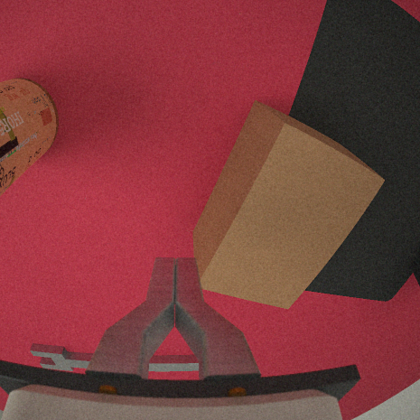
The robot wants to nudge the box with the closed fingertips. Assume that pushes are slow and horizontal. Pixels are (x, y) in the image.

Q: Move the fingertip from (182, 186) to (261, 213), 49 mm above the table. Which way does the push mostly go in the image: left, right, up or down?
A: right

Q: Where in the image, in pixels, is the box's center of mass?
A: (276, 209)

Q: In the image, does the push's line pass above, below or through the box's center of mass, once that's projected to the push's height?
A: Through it

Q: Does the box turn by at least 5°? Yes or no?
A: No
